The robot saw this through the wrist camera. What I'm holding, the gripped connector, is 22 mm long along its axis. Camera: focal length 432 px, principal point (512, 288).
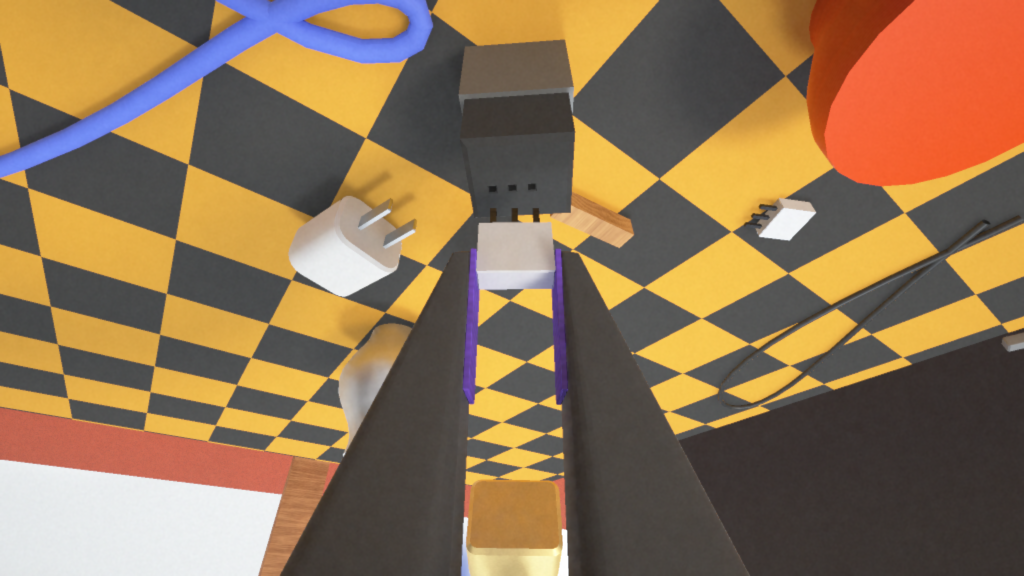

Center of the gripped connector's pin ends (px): (514, 210)
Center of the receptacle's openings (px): (512, 188)
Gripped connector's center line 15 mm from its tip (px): (515, 256)
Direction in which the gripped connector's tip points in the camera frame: [-0.01, -0.78, 0.62]
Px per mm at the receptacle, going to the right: 3.9
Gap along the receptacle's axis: 10 mm
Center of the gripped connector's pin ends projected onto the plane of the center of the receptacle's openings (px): (514, 183)

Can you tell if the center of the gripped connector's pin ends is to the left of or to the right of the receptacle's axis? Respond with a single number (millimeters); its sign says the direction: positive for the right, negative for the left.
+1

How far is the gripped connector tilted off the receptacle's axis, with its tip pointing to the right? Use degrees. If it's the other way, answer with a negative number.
0

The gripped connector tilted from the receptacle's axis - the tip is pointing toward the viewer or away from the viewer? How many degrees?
1° away

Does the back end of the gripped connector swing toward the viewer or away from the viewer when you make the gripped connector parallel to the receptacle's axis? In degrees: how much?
1° away

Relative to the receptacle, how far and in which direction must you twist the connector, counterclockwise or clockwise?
Twist it 4° counterclockwise.

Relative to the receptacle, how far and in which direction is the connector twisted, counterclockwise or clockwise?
It's twisted 4° clockwise.

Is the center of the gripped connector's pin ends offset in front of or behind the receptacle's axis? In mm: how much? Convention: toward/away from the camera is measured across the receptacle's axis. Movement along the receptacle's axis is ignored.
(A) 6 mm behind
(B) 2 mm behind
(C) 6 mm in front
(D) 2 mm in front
D

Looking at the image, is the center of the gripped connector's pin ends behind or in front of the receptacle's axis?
In front
